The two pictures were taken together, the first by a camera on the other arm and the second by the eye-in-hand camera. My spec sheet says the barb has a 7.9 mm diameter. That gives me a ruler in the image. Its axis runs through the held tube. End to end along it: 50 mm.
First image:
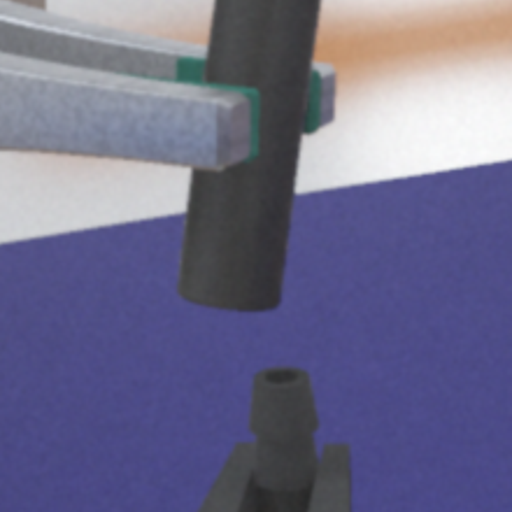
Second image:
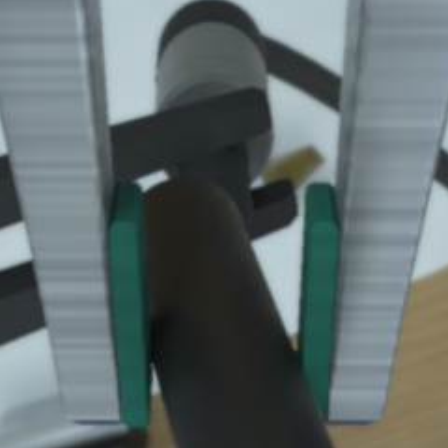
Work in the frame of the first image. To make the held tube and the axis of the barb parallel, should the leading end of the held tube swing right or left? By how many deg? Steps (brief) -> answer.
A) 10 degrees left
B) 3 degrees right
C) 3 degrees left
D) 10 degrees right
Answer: Leading end at x=228, y=299
30 mm back along its center line: x=266, y=14
If it were straight, that would be at x=217, y=11
The difference has a component of 48.7 px right
At about 9.83 px/mm, that's 48.7 / 9.83 = 5.0 mm
Its rear end leans asin(5.0 / 30) = 10° that way, so its leading end points left
Answer: D
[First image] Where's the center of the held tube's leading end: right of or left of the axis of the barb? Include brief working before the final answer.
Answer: Leading end at x=228, y=299, barb at x=281, y=376
Gap along the axis ≈ 9.3 mm
Pushed straight on, it lands at x=233, y=381
Its miss has a component of 48.4 px left
Scale that way ≈ 9.24 px/mm
Offset = 48.4 / 9.24 = 5.2 mm
Answer: Left
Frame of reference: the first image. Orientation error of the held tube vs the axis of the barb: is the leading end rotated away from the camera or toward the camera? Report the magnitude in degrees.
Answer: 7 degrees toward
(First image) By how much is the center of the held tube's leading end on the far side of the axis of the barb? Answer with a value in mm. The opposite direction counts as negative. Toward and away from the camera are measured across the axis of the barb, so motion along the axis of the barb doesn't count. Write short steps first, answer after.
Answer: The first image: leading end at x=228, y=299, barb at x=281, y=376
The second image: leading end at x=181, y=233, barb at x=215, y=233
Let g be the gap along the axis, d the offset away from the first image's camera, and s the offset to the right in the first image
s ≈ -5.2 mm
In the first image it looks 8.3 mm out along the axis: 0.93 g + 0.37 d + 0.01 s = 8.3
In the second image it looks -3.2 mm across the axis (right is positive): 0.88 d + 0.47 s = -3.2
Solving: g = 9.3 mm, d = -0.9 mm
Answer: -0.9
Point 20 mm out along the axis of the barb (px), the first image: x=274, y=196
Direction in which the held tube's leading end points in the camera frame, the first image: [-0.14, 0.99, 0.08]
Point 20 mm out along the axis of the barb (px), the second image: x=218, y=333
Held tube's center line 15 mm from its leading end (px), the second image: x=212, y=326
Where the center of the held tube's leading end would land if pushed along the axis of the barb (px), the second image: x=182, y=191
